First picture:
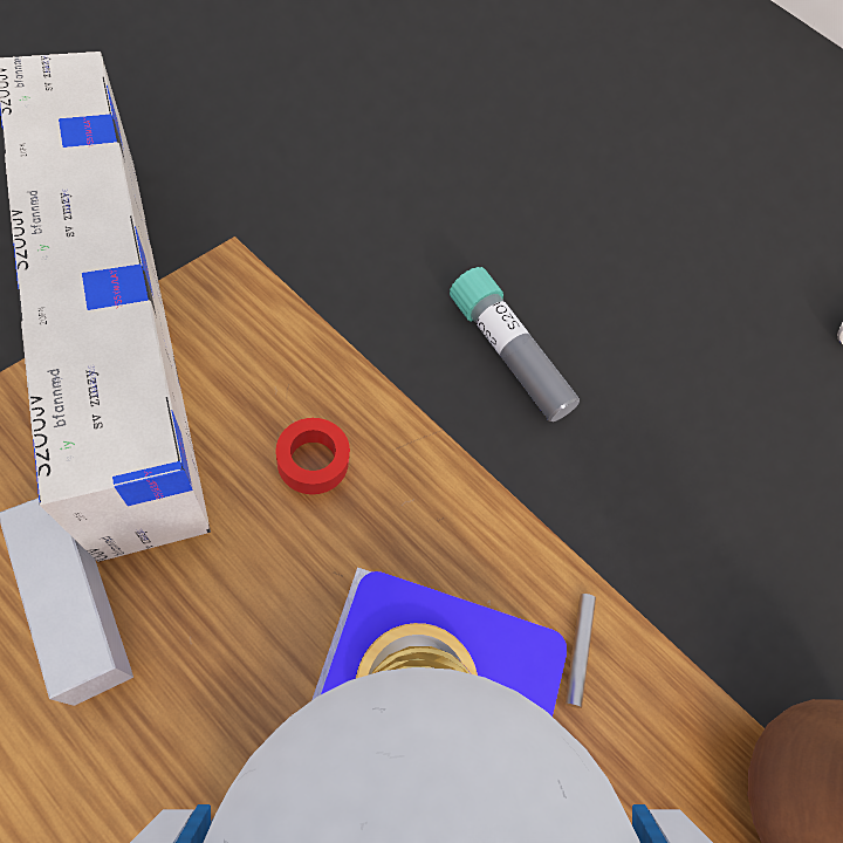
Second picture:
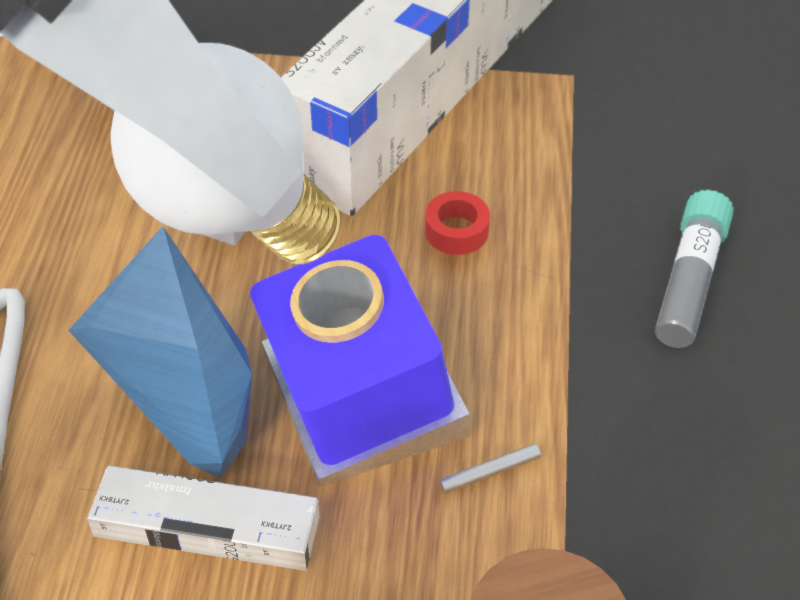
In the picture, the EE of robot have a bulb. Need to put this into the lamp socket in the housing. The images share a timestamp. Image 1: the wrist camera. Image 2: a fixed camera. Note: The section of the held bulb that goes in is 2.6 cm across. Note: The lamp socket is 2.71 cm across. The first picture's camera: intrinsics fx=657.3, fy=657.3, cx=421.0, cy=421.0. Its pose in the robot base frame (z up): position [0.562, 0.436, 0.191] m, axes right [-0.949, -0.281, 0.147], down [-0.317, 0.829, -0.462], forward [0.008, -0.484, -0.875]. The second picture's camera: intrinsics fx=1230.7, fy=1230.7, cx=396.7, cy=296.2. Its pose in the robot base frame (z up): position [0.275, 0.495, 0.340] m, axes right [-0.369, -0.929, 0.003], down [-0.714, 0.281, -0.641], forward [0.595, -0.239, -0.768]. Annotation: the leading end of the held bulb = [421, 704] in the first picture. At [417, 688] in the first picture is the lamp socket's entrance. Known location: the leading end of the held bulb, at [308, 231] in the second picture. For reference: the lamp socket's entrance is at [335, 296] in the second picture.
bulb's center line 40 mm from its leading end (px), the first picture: [421, 817]
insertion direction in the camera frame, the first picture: [-0.10, 0.31, 0.94]
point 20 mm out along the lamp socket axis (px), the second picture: [324, 262]
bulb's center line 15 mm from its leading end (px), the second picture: [285, 210]
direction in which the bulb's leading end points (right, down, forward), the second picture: [0.44, 0.42, 0.79]
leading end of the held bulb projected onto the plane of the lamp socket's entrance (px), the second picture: [330, 293]
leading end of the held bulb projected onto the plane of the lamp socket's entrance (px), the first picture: [408, 691]
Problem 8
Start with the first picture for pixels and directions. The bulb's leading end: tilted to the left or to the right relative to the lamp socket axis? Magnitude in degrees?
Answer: right, 5°
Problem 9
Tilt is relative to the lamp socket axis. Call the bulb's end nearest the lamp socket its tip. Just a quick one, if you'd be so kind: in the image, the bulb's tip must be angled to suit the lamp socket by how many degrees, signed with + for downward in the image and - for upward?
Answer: +18°
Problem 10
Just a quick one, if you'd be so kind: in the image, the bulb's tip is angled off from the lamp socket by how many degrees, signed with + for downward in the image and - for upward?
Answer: -18°
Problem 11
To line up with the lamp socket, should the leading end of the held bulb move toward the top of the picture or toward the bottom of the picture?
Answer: up
